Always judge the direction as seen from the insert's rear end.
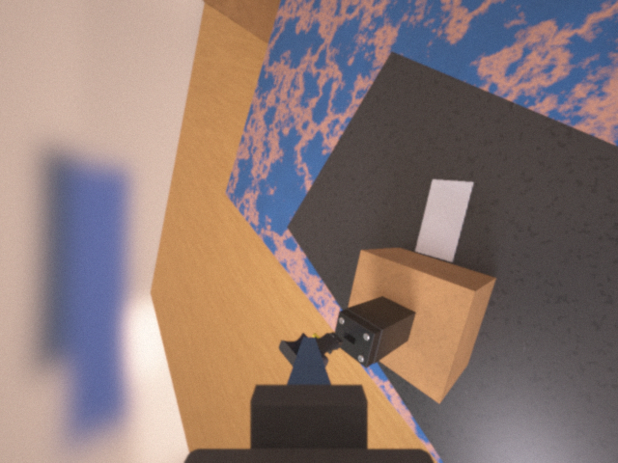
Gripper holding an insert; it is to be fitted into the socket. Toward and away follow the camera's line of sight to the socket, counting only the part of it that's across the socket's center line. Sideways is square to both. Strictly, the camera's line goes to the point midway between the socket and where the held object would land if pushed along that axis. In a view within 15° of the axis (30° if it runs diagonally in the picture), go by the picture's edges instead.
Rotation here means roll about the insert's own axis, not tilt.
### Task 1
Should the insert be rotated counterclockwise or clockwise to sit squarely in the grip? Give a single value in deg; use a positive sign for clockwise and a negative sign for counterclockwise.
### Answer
-25
